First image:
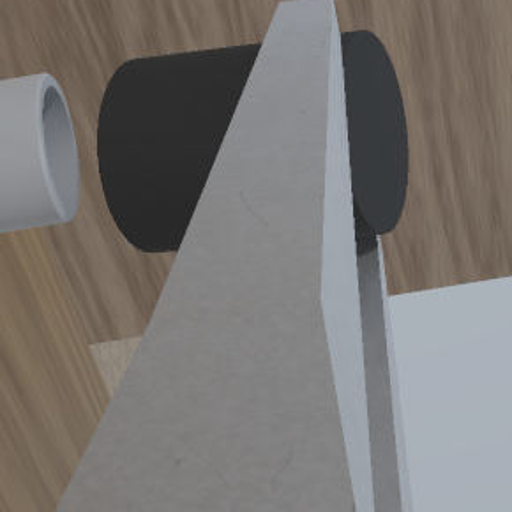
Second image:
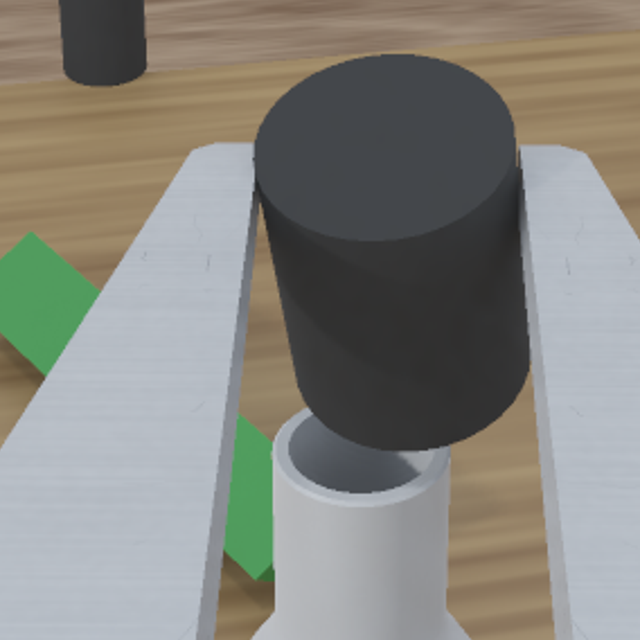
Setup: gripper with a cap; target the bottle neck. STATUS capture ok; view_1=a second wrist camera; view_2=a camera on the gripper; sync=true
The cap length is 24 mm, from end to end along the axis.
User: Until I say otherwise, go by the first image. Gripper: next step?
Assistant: Tilt the cap's tail end 3° up in the image and 17° farther from the camera, pivoting on its leading end. Shift the cap 0.0021 m up in the image and 0.0042 m closer to the camera. Then guide it straight on.

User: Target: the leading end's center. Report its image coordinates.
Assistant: (143, 155)

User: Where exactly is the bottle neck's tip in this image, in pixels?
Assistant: (60, 146)

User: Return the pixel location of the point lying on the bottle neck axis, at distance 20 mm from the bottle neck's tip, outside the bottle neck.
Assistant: (271, 111)

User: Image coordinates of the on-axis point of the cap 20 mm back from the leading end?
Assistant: (338, 135)

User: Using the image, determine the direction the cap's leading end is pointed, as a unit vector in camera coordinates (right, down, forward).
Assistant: [-0.94, 0.12, 0.33]

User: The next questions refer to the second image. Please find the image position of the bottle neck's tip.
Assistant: (361, 446)

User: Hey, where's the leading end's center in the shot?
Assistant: (413, 356)

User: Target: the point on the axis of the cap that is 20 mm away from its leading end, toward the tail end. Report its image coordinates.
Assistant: (388, 179)

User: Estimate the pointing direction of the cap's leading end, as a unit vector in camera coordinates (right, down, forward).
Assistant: [0.09, 0.74, 0.66]

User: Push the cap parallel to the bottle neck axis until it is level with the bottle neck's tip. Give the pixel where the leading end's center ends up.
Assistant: (411, 427)

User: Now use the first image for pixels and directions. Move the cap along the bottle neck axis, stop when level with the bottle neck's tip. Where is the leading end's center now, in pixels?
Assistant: (73, 167)

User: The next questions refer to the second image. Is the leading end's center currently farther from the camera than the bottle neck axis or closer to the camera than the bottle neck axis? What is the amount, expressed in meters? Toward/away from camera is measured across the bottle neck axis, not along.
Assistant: Farther, 0.0025 m

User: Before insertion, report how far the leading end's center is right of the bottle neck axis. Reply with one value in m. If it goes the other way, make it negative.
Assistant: 0.0040

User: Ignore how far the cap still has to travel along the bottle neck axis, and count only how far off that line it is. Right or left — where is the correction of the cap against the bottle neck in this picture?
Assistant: Left
